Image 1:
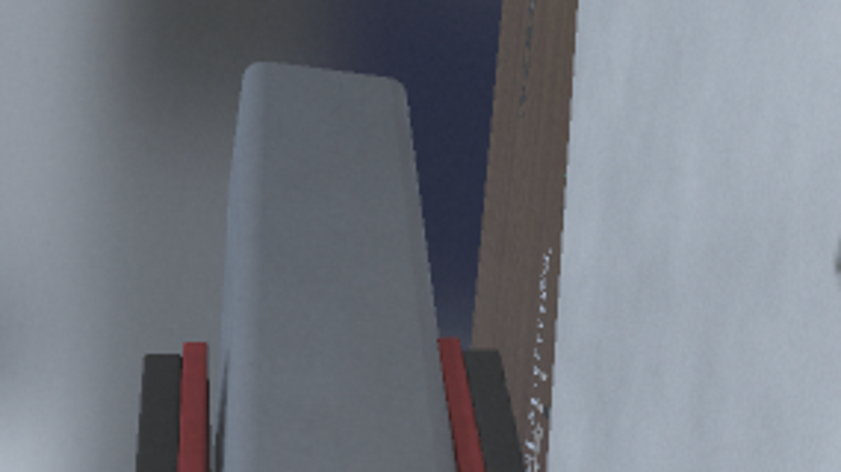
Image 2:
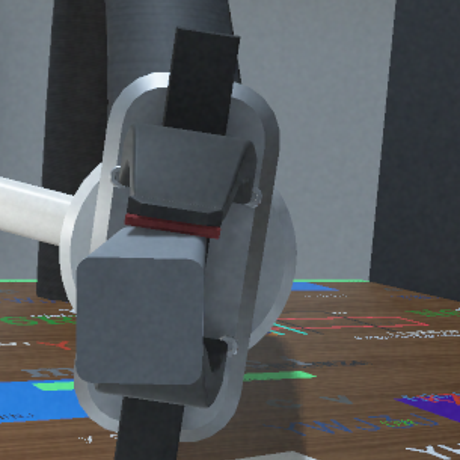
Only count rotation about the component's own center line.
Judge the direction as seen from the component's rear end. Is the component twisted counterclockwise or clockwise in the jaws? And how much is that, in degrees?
Clockwise, 7°
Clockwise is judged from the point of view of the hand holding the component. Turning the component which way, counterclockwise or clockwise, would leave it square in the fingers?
Counterclockwise
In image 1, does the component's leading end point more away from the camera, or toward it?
Away
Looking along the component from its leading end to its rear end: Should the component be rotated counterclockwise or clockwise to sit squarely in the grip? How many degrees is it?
Clockwise, 7°
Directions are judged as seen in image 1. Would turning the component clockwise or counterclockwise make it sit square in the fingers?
Counterclockwise
